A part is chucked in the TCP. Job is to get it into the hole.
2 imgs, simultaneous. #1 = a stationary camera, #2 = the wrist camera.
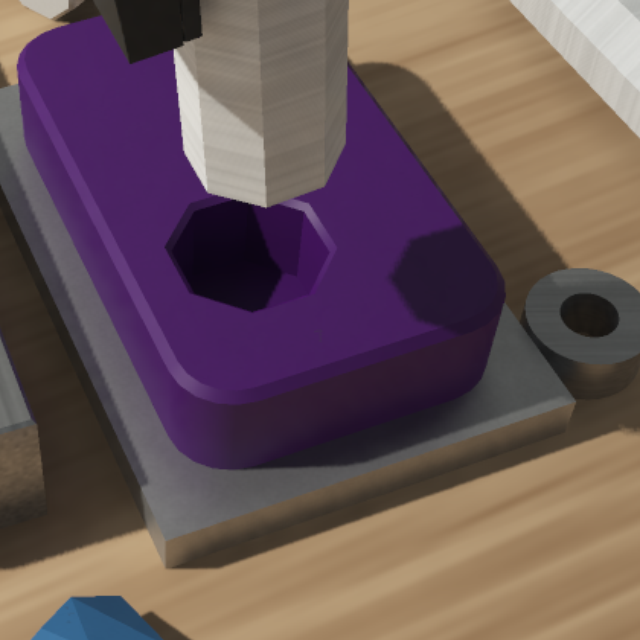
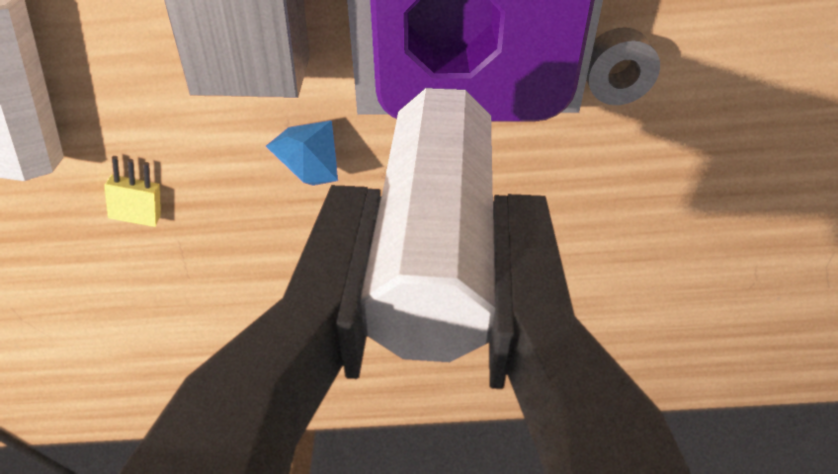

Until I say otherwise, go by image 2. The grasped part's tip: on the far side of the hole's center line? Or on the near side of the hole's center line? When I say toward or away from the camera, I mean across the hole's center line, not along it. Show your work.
Image 2: tip at x=444, y=128, hole at x=453, y=33
Image 1: tip at x=264, y=151, hole at x=250, y=247
Let g be the gap along the axis, d the offset away from image 2's camera, and s the offset to the right in image 2
s ≈ -4.3 mm
In image 2 it looks 19.3 mm out along the axis: 0.41 g + 0.91 d + 0.03 s = 19.3
In image 1 it looks 12.9 mm out along the axis: 0.68 g - 0.61 d + 0.41 s = 12.9
Solving: g = 29.0 mm, d = 8.3 mm
Answer: Far side
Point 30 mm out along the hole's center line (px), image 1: x=260, y=99
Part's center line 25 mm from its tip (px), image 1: x=258, y=5
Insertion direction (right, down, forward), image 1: [0.04, 0.61, 0.79]
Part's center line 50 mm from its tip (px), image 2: x=429, y=300
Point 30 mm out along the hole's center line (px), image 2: x=461, y=94
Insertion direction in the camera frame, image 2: [-0.01, -0.68, 0.73]
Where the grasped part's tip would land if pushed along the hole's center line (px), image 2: x=439, y=66
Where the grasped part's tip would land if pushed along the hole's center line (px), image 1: x=254, y=293
